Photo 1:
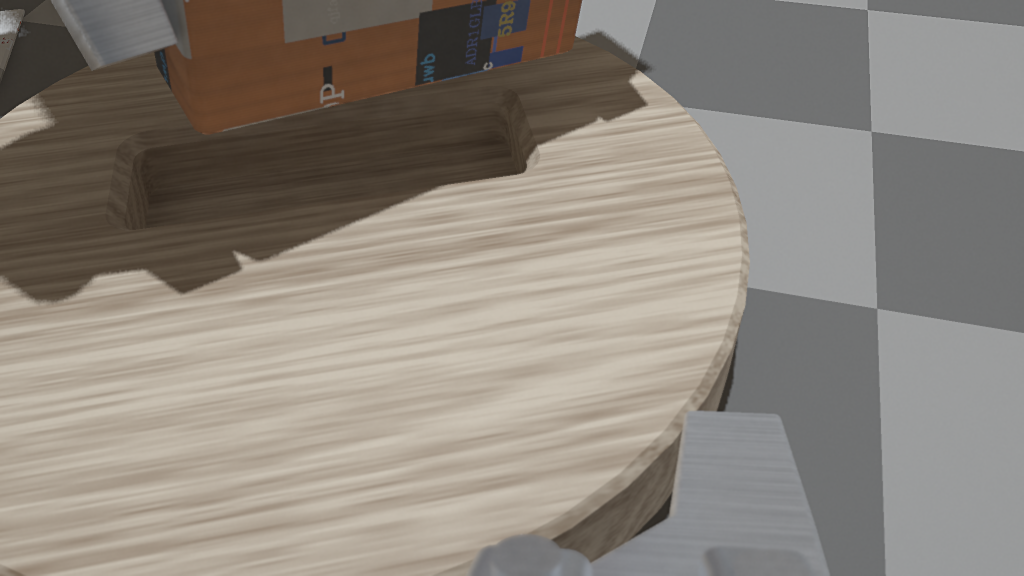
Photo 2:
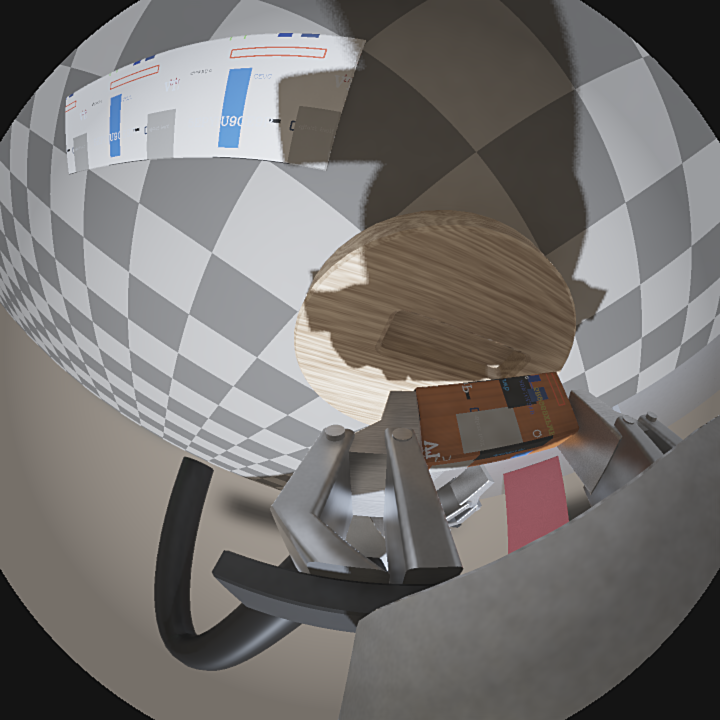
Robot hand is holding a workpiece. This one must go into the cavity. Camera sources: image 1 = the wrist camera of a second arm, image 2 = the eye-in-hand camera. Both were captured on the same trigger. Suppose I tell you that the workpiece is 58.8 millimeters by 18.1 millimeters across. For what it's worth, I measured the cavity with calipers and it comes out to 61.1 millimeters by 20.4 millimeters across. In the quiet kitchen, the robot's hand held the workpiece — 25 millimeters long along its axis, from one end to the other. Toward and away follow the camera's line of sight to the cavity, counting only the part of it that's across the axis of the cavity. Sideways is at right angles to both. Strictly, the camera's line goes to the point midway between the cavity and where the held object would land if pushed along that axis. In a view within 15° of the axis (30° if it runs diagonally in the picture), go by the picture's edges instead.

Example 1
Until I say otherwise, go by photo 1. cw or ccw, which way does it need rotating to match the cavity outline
cw
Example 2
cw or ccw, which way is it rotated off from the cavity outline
ccw
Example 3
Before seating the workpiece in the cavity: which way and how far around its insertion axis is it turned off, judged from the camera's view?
counterclockwise 21°
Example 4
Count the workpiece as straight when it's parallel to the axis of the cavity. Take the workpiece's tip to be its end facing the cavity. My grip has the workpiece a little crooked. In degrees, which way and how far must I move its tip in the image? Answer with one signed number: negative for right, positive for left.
-8°
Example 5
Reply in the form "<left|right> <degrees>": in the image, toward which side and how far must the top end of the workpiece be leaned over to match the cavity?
left 8
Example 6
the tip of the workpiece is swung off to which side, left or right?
left
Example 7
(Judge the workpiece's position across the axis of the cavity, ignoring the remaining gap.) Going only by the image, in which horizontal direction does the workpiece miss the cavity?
Rightward
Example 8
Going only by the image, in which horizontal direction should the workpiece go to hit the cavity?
Leftward
